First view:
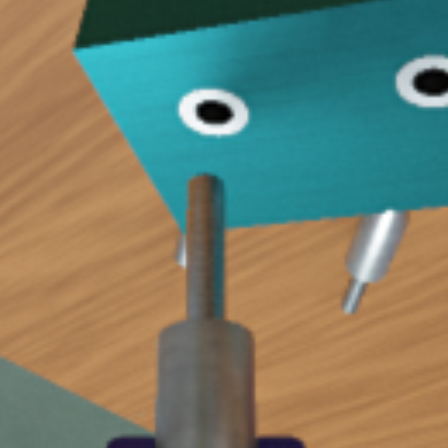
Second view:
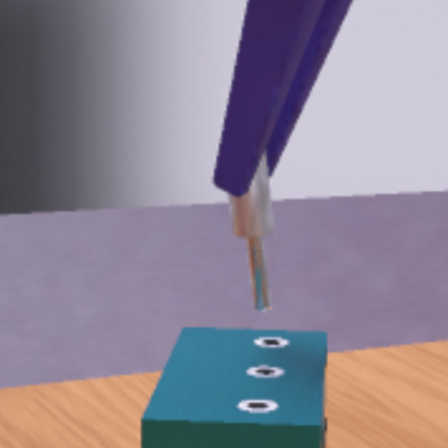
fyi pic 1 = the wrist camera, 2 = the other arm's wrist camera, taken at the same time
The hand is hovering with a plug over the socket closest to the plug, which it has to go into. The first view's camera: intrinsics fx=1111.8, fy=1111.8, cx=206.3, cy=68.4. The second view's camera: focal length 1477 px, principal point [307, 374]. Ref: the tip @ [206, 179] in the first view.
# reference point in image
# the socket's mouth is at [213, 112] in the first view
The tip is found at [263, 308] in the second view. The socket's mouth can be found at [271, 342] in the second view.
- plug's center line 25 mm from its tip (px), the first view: [205, 409]
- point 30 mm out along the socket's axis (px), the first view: [175, 359]
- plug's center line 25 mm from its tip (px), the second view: [250, 201]
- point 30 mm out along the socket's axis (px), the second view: [274, 211]
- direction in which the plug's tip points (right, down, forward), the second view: [0.10, 0.93, 0.35]
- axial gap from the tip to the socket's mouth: 7.6 mm
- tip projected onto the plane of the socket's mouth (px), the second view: [262, 341]
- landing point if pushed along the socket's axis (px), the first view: [214, 125]

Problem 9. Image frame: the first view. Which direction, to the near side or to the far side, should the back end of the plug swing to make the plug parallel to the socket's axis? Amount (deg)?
near side, 5°

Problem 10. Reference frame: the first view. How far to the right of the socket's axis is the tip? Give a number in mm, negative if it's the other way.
0.3

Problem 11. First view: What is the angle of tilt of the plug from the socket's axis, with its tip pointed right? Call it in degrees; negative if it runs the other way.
-7

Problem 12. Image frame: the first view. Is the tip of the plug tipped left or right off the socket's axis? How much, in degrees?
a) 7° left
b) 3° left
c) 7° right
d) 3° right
a

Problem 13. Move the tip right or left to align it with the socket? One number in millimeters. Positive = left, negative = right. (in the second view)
-2.1

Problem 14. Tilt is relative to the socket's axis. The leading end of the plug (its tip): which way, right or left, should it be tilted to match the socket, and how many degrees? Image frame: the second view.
Left, 8°
